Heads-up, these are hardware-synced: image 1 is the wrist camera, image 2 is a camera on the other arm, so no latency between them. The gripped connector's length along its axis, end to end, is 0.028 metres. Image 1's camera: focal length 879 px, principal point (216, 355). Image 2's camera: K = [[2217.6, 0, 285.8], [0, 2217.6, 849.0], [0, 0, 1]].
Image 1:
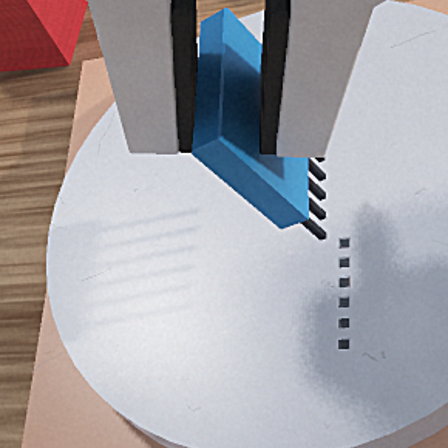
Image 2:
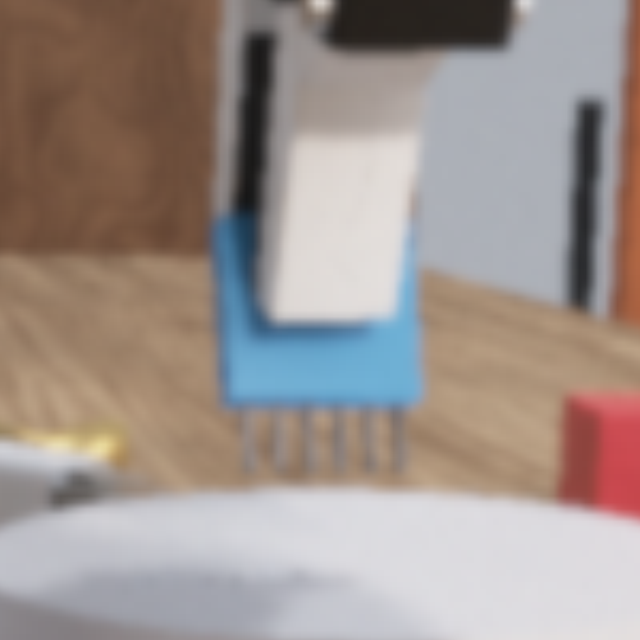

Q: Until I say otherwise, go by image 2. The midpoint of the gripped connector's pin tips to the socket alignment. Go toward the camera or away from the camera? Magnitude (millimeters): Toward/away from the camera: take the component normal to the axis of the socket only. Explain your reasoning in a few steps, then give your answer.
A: Image 2: tip at (325, 472), socket at (221, 576)
Image 1: tip at (322, 187), socket at (343, 291)
Let g be the gap along the axis, d the offset away from image 2's camera, and s the offset to the right in image 2
s ≈ 11.4 mm
In image 2 it looks 11.6 mm out along the axis: 0.98 g + 0.2 d = 11.6
In image 1 it looks 2.7 mm across the axis (right is positive): -0.84 d + 0.55 s = 2.7
Solving: g = 11.0 mm, d = 4.3 mm
So: Toward, 4.3 mm
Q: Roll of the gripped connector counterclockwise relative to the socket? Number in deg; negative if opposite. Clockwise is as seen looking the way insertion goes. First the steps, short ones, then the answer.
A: Across its tip, its midline runs from (245, 472) to (405, 471)
Matched to the socket, that would run from (244, 473) to (405, 470)
So it's rolled about 2° counterclockwise
So: 2
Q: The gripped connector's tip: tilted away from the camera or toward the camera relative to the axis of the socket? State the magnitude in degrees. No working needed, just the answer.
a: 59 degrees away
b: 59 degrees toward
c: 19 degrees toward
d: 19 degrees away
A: c
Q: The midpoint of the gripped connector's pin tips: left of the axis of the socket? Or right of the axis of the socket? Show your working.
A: Tip at (325, 472), socket at (221, 576)
Gap along the axis ≈ 11.0 mm
Pushed straight in, it lands at (323, 570)
Its miss has a component of 102.3 px right
Scale that way ≈ 8.99 px/mm
Offset = 102.3 / 8.99 = 11.4 mm
So: Right
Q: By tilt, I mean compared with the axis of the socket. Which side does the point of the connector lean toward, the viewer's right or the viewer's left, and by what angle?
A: The viewer's right, 4°
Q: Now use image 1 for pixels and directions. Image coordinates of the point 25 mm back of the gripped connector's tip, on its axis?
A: (222, 90)
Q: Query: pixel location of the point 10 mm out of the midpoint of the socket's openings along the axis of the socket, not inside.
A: (331, 260)
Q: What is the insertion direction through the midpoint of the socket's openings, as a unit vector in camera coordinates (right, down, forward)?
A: [0.30, 0.40, 0.87]
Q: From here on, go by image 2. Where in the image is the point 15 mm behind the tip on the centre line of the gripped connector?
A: (317, 336)
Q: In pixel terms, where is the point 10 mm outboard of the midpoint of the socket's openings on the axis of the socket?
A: (222, 485)
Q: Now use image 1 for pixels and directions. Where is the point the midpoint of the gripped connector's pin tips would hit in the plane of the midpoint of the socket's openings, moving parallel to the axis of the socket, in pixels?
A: (336, 225)
